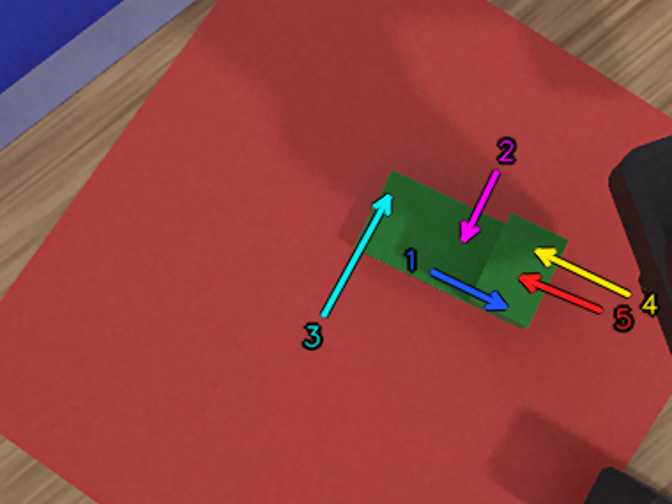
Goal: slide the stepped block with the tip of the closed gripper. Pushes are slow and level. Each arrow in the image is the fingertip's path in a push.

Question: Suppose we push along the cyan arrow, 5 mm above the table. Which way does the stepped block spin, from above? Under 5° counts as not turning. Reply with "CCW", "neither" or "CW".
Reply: CW
